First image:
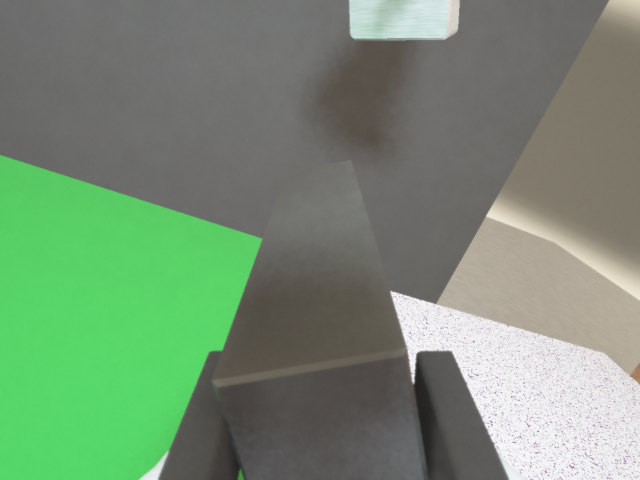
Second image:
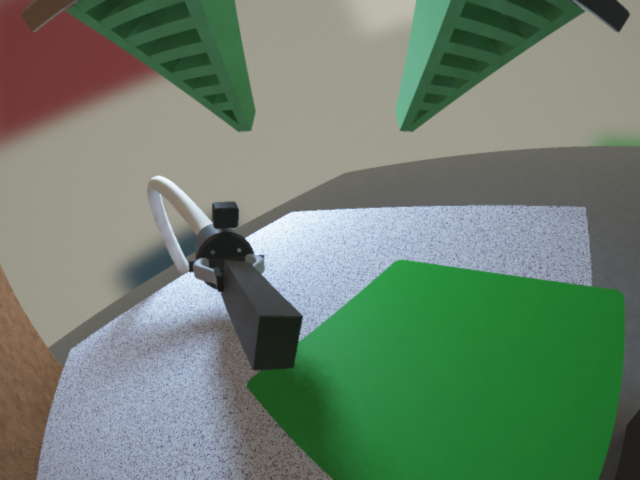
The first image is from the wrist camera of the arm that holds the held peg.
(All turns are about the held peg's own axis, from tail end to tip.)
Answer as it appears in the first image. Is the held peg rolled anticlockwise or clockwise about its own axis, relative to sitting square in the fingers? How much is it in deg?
Anticlockwise, 11 degrees
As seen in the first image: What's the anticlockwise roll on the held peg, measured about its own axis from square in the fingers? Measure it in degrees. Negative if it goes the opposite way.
11
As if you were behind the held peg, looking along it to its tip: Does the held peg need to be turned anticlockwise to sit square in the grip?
No
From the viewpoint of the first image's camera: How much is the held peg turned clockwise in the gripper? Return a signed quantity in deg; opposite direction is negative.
-11
